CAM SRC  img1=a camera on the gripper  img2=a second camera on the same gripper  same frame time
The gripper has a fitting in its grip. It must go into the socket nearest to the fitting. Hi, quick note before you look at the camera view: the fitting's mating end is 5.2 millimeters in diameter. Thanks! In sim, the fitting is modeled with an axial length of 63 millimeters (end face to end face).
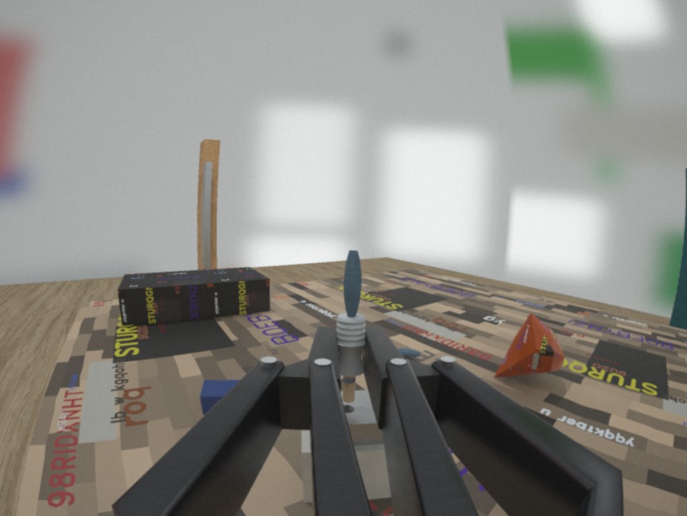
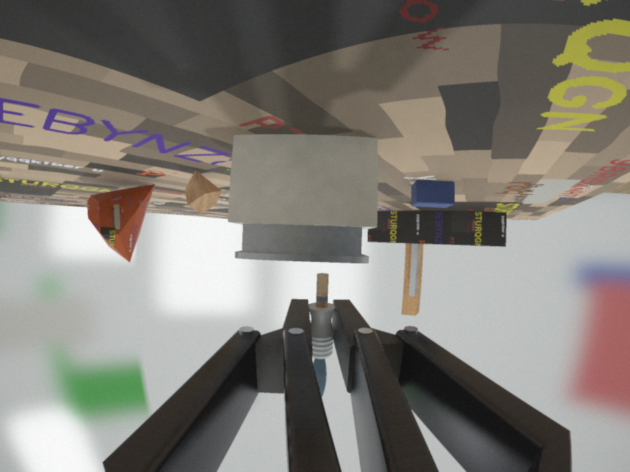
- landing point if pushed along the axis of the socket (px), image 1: (347, 410)

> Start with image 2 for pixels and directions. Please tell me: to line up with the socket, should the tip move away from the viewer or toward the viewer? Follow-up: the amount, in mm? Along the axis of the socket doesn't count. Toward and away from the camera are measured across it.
away, 1.4 mm
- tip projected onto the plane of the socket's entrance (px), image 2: (323, 260)
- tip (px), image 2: (322, 274)
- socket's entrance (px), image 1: (347, 408)
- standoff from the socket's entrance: 5.7 mm
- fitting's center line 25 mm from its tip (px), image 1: (350, 346)
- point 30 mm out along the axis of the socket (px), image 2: (320, 327)
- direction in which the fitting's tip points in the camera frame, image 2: [0.03, -1.00, -0.07]
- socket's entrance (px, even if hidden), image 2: (323, 260)
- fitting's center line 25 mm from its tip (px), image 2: (320, 328)

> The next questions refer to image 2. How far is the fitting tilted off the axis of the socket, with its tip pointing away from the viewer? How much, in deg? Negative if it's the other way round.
-4

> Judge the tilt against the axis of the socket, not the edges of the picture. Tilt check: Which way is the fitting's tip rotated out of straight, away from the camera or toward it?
The tip is rotated 4° toward the camera.
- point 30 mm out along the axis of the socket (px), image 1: (350, 348)
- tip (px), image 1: (348, 399)
